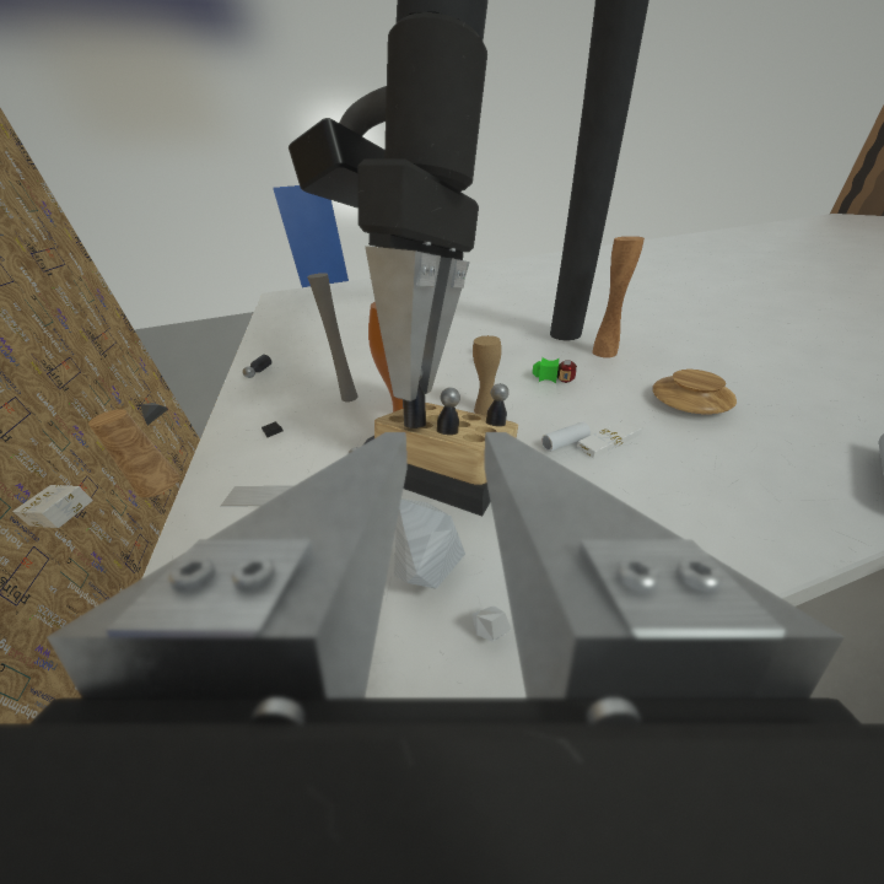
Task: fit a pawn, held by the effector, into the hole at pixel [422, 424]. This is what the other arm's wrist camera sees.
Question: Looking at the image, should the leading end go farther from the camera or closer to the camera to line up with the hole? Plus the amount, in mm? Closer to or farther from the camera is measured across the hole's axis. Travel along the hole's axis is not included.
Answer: Can't tell exactly from this view: probably between 2.0 mm farther and 15.0 mm farther. I'd look again from closer, or from another side.
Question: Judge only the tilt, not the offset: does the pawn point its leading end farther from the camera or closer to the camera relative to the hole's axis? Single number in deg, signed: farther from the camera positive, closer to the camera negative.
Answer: -3
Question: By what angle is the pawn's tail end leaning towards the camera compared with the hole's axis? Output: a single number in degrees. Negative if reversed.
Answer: -3
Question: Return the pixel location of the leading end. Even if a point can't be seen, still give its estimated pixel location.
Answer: (415, 425)
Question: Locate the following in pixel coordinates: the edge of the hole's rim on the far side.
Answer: (422, 421)
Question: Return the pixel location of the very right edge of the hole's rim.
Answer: (433, 425)
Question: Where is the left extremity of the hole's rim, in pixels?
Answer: (411, 424)
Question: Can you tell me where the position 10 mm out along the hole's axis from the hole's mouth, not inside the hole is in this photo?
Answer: (423, 412)
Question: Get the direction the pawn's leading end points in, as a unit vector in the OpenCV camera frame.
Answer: [0.02, 0.95, 0.32]
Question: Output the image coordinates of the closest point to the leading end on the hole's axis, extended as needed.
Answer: (422, 420)
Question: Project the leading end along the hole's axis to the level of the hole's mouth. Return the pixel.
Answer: (415, 429)
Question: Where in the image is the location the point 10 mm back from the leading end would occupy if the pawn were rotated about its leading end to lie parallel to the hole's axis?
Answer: (415, 412)
